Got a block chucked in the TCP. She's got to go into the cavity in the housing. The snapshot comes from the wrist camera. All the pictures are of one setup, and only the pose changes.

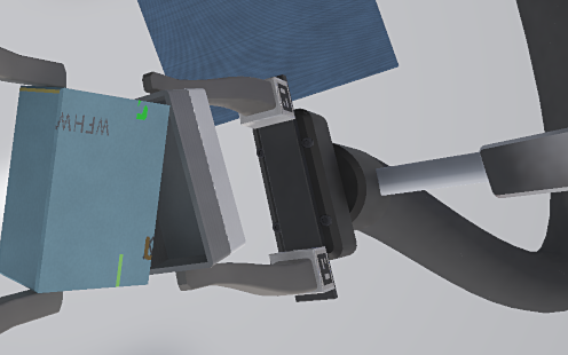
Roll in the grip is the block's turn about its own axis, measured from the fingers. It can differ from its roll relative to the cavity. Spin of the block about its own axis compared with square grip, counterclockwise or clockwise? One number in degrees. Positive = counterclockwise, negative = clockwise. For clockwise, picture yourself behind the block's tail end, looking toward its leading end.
-6
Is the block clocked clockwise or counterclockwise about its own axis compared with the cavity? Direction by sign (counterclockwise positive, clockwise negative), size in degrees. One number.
-19
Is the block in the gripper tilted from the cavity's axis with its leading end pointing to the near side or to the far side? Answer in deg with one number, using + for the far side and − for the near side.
-14
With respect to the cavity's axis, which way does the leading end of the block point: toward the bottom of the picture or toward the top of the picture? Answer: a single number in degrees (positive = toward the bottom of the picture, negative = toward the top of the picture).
14
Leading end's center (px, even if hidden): (136, 189)
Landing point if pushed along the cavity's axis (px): (156, 183)

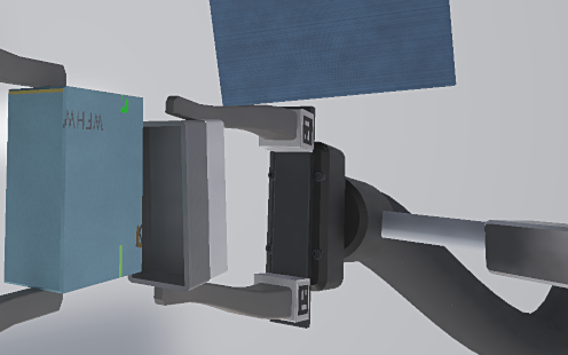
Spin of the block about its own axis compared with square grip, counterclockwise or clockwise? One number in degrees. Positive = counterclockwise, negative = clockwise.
0
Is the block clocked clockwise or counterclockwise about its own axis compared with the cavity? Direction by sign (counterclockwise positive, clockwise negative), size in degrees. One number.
0
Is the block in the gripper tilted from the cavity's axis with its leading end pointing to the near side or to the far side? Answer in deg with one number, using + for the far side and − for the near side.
3
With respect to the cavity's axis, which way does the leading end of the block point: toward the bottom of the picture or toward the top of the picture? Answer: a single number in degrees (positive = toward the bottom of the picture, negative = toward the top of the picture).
3
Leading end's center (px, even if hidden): (115, 182)
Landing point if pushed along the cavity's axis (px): (155, 175)

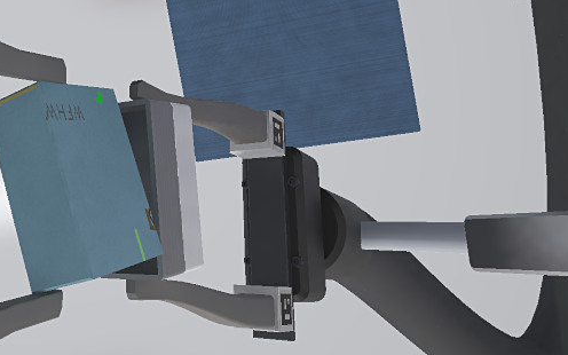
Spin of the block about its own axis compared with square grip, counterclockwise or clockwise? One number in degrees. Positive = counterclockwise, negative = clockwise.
19
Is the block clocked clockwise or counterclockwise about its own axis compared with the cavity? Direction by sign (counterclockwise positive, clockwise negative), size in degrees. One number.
13
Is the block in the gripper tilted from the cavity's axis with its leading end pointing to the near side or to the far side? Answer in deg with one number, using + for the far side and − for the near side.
2
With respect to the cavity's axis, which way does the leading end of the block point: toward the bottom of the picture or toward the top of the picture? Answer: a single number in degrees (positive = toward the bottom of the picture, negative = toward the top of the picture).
-2
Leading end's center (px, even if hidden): (111, 178)
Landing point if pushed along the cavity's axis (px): (123, 177)

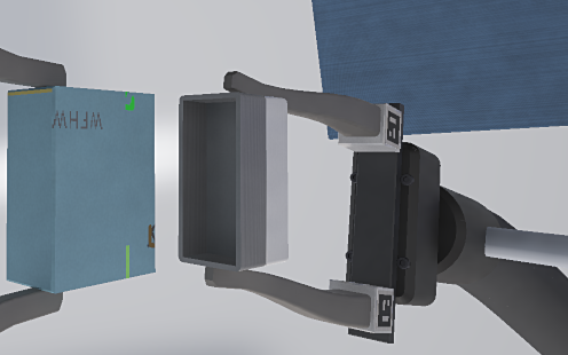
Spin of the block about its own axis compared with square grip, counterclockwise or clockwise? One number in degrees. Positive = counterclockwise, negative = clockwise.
0
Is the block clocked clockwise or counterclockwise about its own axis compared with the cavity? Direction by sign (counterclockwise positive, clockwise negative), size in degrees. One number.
0
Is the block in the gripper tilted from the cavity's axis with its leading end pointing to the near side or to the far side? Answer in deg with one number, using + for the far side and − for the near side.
0
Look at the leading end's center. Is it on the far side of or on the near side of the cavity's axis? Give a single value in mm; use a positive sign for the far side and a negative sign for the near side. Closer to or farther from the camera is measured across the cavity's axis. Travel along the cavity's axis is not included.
7.0
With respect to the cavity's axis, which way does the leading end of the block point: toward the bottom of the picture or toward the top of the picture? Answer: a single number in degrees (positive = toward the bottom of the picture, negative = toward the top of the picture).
-1
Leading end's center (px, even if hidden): (130, 180)
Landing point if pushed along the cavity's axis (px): (188, 179)

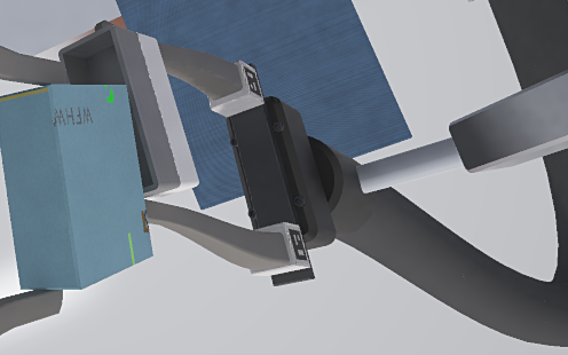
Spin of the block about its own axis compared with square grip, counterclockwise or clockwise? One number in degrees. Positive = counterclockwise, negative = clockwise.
8
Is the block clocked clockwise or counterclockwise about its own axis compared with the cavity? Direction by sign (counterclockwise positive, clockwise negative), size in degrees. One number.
-11
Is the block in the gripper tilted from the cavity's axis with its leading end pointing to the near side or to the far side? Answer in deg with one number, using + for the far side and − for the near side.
2
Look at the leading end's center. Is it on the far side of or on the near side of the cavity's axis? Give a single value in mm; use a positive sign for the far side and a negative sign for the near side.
-6.7
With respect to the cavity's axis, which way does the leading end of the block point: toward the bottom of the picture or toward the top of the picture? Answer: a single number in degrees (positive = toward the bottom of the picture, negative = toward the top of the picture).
-5
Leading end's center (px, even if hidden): (112, 172)
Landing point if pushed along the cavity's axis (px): (122, 172)
